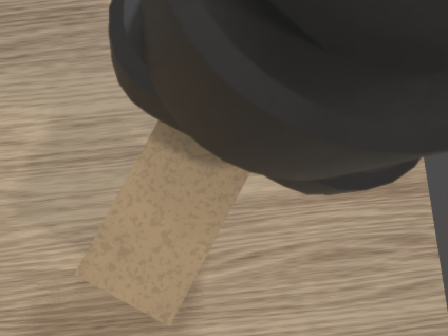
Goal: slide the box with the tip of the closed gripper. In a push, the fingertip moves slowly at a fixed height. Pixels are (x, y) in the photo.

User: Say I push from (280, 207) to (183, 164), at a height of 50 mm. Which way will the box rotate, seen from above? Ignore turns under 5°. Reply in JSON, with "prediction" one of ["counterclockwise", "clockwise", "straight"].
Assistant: {"prediction": "counterclockwise"}
